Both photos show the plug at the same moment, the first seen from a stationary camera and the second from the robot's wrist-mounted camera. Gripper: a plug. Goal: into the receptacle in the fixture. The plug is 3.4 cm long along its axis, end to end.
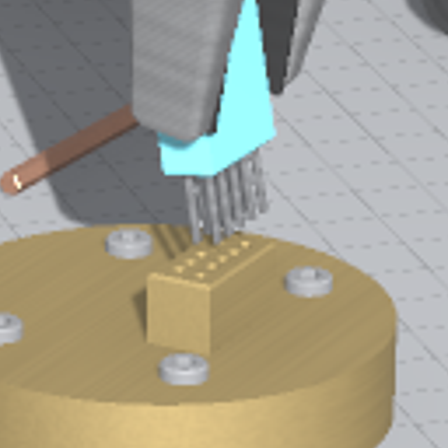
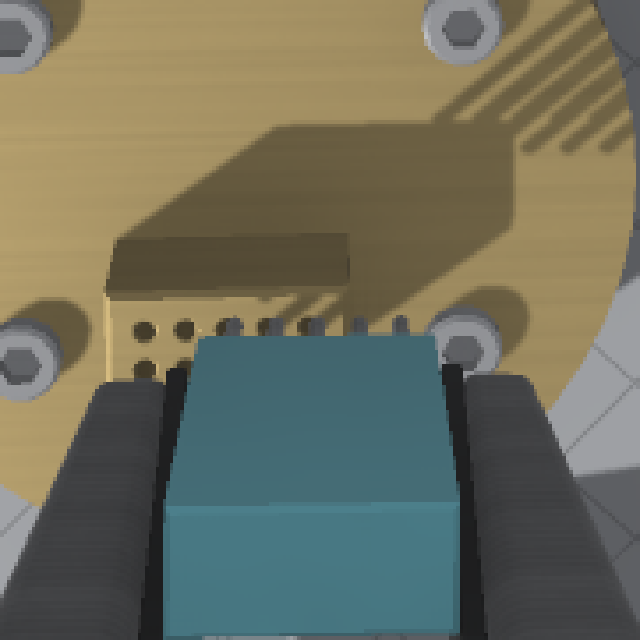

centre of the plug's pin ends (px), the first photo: (230,226)
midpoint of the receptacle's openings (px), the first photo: (212,257)
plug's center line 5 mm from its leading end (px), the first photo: (224,182)
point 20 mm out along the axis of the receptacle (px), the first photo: (216,79)
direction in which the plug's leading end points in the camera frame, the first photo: [0.14, 0.95, 0.27]
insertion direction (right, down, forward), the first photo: [-0.02, 0.94, 0.35]
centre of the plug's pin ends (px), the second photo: (317,345)
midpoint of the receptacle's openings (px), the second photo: (227,348)
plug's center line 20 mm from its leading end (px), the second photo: (314,462)
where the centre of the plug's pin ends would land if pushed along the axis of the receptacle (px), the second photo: (317,333)
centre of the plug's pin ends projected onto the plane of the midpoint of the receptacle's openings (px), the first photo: (230,239)
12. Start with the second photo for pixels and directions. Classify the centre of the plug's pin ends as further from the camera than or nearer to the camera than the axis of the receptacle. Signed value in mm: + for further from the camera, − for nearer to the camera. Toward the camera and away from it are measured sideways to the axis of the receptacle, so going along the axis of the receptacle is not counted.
-1
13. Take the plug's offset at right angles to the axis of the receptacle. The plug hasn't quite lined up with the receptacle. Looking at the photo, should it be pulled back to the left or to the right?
It should be pulled back to the left.
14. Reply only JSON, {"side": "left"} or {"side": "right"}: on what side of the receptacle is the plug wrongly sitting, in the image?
{"side": "right"}
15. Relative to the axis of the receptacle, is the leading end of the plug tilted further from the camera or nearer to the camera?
further
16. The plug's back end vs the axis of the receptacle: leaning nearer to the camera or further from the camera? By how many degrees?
nearer, 10 degrees
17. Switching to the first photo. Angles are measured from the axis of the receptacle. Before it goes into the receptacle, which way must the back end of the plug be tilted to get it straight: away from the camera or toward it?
The back end must be tilted 5° toward the camera.
